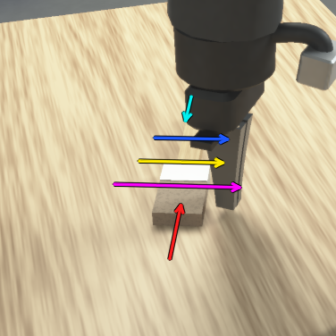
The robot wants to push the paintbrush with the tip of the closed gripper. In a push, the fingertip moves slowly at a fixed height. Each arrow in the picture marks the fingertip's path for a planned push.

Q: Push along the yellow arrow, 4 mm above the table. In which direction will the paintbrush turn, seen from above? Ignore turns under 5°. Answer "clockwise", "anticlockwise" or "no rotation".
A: clockwise
